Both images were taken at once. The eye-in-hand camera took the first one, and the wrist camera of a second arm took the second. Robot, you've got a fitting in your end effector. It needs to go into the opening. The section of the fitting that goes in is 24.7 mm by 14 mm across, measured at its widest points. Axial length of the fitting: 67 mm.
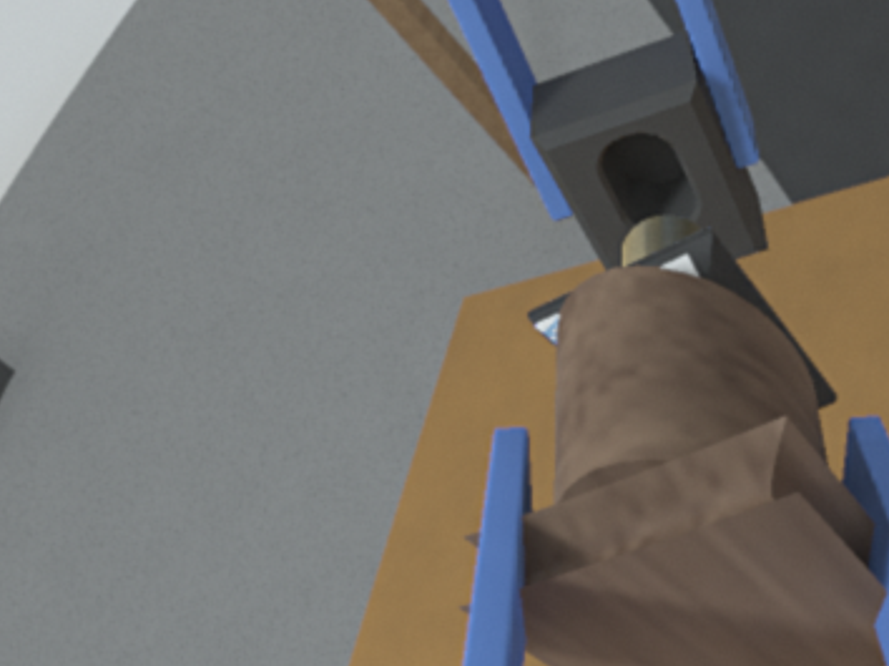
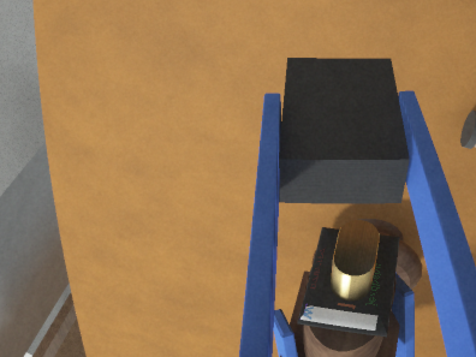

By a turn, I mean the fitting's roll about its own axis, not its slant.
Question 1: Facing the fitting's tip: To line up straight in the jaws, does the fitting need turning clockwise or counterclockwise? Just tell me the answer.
Counterclockwise
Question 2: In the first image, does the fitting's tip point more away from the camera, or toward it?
Away
